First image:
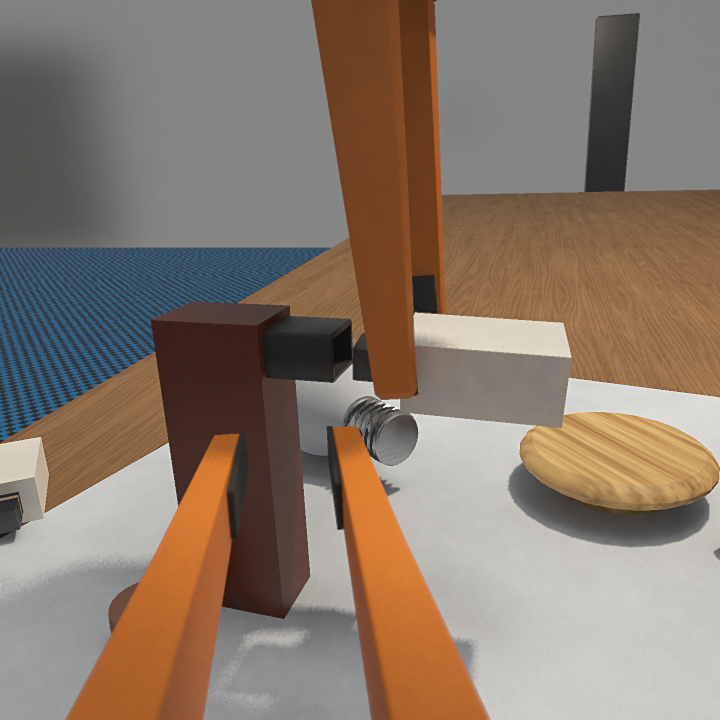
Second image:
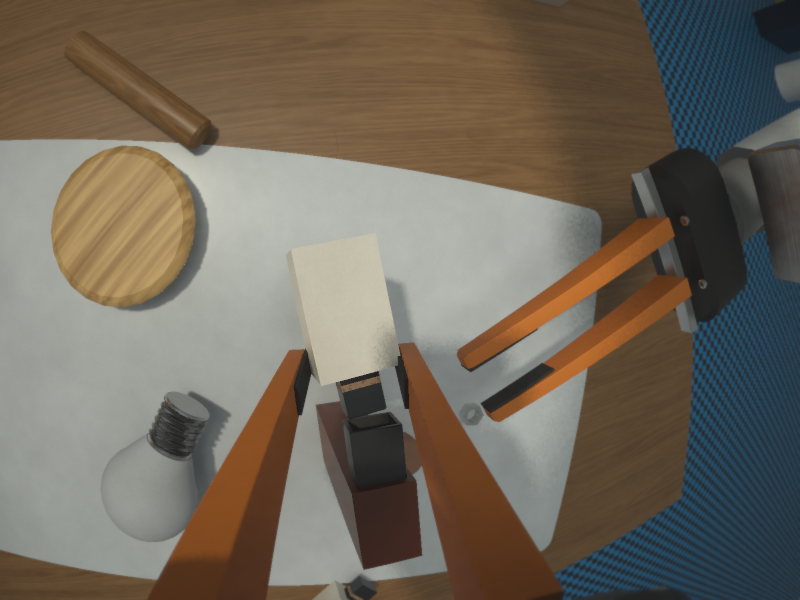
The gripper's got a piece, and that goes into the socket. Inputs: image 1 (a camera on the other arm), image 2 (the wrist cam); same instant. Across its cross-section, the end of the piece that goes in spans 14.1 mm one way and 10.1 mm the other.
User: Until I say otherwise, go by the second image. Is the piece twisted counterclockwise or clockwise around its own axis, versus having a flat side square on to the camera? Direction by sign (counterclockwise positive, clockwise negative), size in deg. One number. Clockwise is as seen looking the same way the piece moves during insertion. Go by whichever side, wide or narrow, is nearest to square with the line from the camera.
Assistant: 11
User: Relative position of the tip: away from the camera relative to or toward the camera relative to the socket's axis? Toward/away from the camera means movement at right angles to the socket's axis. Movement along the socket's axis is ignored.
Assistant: away
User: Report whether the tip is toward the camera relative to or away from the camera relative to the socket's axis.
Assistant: away
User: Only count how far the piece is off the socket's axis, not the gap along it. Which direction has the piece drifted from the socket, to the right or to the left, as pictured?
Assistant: It has drifted to the left.
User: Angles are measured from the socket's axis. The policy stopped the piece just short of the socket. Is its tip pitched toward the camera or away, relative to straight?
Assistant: Its tip is pitched toward the camera.
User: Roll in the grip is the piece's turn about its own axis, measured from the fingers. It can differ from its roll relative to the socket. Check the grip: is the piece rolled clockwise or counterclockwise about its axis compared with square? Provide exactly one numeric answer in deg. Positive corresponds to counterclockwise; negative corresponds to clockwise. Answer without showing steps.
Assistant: 15
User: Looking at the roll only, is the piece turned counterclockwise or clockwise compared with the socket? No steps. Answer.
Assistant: counterclockwise
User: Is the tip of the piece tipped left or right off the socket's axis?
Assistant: right
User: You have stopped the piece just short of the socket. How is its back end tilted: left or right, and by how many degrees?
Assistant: Left, 7°
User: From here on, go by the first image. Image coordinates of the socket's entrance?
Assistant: (343, 350)
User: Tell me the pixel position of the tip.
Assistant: (357, 356)
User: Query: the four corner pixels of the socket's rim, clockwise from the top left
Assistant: (333, 338), (350, 324), (352, 360), (335, 377)
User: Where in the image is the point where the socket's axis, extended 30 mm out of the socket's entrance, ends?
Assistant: (440, 356)
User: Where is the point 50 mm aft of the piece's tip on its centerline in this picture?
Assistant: (525, 370)
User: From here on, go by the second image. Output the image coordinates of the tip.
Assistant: (364, 411)
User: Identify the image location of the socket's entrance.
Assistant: (371, 421)
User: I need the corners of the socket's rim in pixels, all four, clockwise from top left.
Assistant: (346, 420), (388, 412), (397, 423), (353, 431)
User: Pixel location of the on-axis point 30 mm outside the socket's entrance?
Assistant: (363, 340)
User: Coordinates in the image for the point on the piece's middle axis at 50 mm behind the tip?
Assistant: (334, 274)
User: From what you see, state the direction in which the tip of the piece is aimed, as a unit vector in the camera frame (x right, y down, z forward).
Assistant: [0.20, 0.98, 0.08]
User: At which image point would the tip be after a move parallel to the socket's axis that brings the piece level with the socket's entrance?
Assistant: (365, 420)
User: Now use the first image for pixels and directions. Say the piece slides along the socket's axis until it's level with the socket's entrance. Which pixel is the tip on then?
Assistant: (345, 355)
